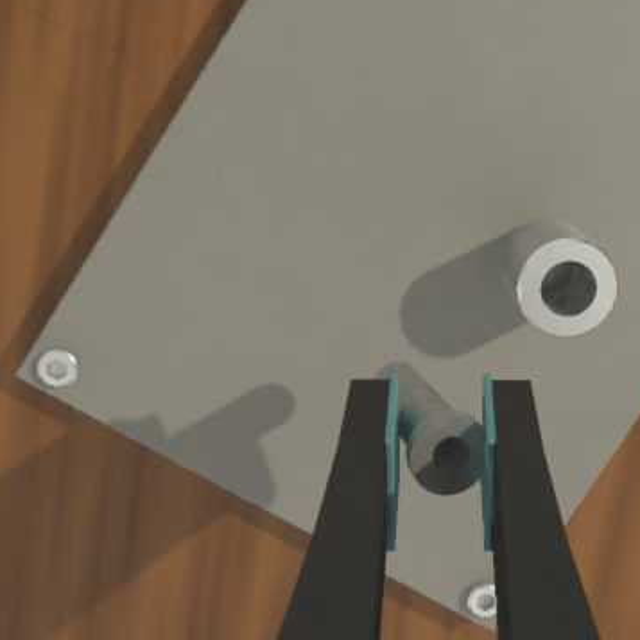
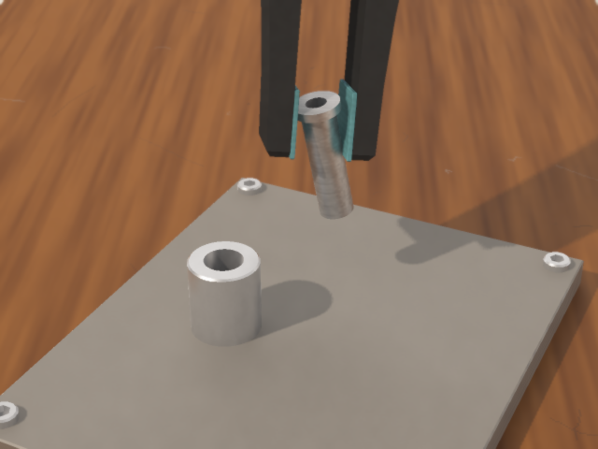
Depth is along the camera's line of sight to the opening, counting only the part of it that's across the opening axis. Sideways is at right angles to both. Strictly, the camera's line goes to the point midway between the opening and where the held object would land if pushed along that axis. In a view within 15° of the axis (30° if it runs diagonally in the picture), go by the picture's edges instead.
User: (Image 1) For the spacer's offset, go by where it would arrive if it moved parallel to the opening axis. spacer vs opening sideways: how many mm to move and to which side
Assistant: 30 mm, right
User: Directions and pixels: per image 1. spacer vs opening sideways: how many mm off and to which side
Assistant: 30 mm, left
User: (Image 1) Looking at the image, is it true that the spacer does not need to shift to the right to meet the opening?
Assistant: No
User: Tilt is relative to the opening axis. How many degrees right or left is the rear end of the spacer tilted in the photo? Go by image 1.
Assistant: 9.9° right.
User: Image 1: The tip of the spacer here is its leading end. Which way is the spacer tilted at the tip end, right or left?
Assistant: Left
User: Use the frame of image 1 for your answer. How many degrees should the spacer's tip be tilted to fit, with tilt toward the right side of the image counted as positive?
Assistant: 9.9°
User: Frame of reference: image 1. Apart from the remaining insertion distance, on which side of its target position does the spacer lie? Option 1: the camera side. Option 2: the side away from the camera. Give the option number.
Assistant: 2
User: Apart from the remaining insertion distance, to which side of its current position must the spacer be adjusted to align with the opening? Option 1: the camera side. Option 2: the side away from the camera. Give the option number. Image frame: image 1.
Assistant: 1
